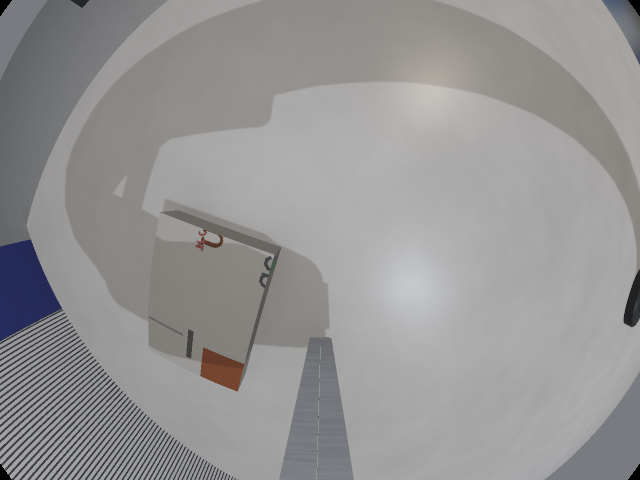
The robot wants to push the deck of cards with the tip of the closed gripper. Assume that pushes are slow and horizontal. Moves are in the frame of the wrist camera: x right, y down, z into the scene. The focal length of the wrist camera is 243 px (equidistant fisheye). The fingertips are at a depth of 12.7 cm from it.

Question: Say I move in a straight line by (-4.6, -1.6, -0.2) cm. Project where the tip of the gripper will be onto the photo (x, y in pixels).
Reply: (238, 315)

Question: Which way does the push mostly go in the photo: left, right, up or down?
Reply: left

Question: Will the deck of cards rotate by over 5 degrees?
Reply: No
